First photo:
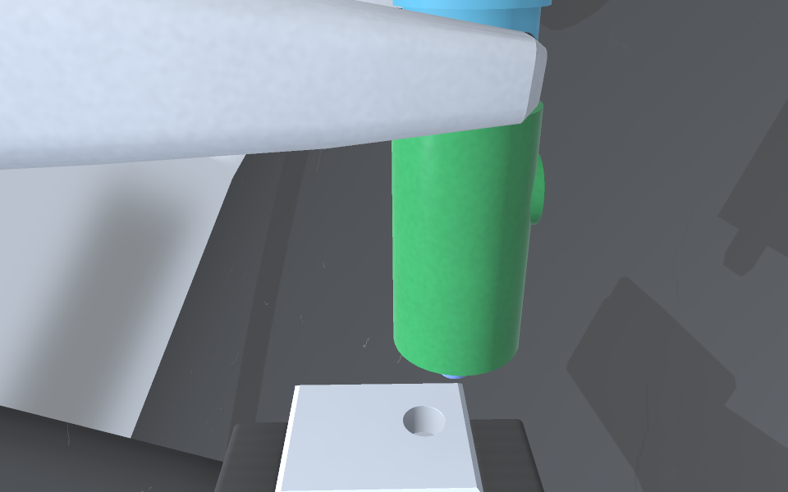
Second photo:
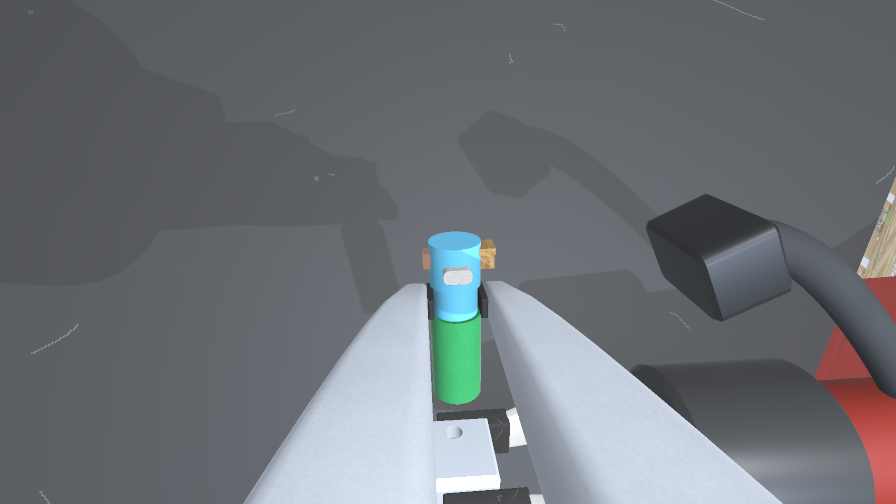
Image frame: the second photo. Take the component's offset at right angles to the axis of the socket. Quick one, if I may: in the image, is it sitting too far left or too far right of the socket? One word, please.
right

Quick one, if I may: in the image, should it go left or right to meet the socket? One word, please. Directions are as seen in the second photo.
left

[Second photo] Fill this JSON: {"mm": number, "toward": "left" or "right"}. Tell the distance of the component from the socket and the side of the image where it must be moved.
{"mm": 1.4, "toward": "left"}

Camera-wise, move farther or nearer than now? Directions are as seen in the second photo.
Nearer
